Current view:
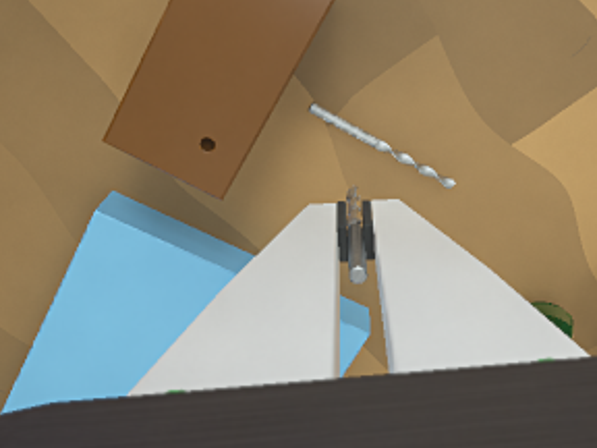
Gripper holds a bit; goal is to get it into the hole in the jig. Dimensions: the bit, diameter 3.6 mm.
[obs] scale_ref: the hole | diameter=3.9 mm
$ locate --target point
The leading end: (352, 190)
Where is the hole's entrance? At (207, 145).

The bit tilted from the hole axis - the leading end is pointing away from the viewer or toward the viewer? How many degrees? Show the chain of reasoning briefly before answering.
Leading end at (352, 190)
50 mm back along its center line: (357, 265)
If it were straight, that would be at (355, 282)
The difference has a component of 16.7 px toward the viewer
At about 4.44 px/mm, that's 16.7 / 4.44 = 3.8 mm
Its rear end leans asin(3.8 / 50) = 4° that way, so its leading end points away from the viewer
Answer: 4° away
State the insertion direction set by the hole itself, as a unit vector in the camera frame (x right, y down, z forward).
[-0.08, -0.38, 0.92]
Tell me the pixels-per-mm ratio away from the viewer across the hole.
3.4
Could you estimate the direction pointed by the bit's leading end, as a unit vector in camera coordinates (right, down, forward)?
[-0.09, -0.31, 0.95]
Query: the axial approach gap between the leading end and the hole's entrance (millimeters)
8.3
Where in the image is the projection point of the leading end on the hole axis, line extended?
(201, 154)
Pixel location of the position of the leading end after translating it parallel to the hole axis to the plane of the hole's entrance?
(352, 179)
